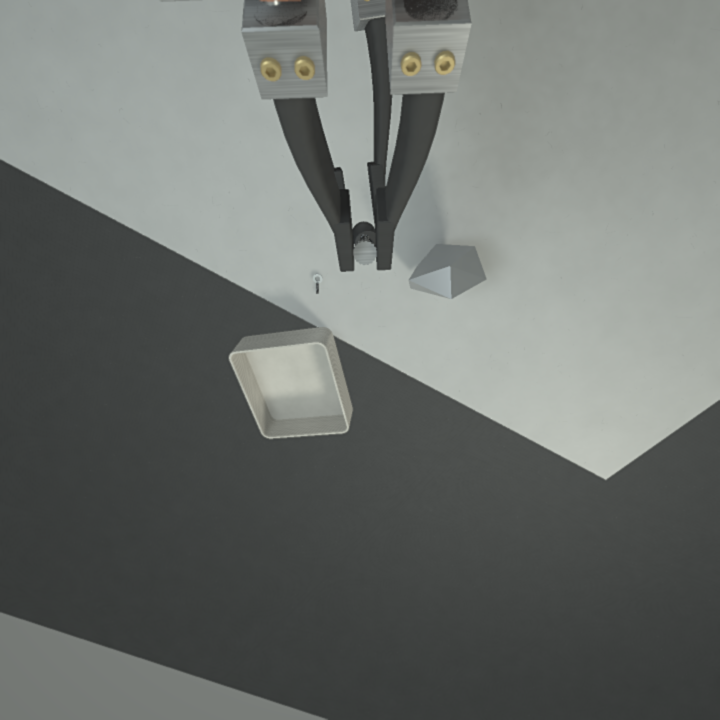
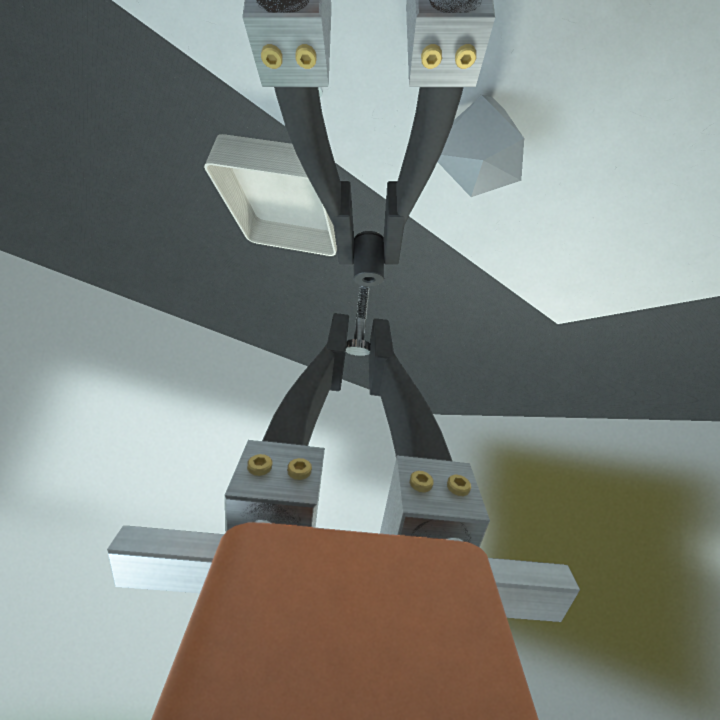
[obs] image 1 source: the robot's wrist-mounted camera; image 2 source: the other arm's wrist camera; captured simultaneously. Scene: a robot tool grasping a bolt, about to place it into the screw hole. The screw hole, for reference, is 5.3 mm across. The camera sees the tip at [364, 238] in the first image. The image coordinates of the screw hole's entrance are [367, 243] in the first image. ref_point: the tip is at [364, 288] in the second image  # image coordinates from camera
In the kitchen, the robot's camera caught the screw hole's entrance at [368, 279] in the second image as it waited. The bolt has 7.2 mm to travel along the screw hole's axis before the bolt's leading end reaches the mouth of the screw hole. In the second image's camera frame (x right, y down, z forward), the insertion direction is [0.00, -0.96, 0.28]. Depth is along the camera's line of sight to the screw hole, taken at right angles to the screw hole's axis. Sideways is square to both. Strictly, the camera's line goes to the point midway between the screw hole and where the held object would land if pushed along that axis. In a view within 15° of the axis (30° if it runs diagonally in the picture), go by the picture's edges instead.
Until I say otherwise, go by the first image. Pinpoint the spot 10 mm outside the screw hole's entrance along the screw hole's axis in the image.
[370, 248]
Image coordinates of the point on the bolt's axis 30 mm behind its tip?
[364, 251]
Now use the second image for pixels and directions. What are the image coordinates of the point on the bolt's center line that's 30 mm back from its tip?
[358, 346]
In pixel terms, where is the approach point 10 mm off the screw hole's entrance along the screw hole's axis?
[368, 298]
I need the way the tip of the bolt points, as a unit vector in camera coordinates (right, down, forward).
[0.09, -0.94, 0.32]
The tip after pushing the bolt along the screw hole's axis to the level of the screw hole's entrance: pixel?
[364, 274]
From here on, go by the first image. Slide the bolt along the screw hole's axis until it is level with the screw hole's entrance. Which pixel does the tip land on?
[363, 235]
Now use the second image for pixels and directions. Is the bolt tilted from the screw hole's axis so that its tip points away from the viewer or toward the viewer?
Away
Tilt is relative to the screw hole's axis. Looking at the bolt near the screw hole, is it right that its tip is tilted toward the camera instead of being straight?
No
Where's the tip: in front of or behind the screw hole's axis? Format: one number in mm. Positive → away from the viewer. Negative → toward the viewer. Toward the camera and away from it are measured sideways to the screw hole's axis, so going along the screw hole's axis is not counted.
-5.4
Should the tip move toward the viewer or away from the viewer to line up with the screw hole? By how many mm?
Away, 5.4 mm
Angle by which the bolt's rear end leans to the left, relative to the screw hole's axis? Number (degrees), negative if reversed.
5
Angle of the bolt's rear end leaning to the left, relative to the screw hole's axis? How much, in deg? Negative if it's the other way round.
5
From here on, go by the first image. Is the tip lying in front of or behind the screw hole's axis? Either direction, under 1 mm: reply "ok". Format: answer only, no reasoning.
In front
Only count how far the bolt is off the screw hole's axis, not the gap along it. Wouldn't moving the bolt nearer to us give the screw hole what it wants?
No
